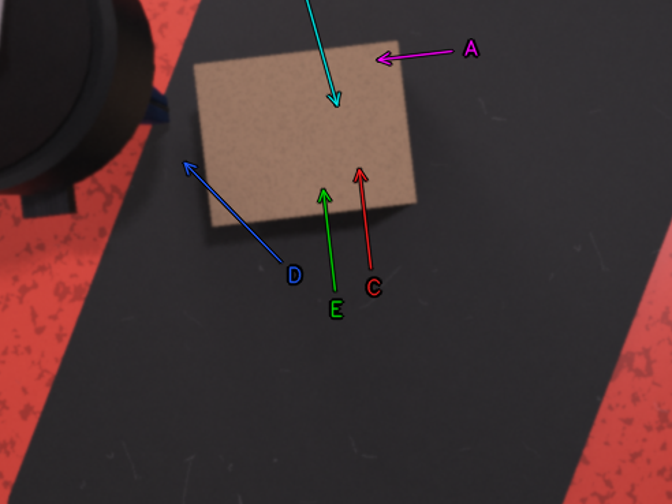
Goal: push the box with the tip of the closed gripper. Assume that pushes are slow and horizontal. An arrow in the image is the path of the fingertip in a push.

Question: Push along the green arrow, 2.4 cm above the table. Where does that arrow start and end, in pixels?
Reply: From (335, 290) to (323, 190)

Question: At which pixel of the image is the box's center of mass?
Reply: (317, 141)

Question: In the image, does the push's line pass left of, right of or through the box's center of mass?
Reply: Through it

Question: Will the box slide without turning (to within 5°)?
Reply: Yes
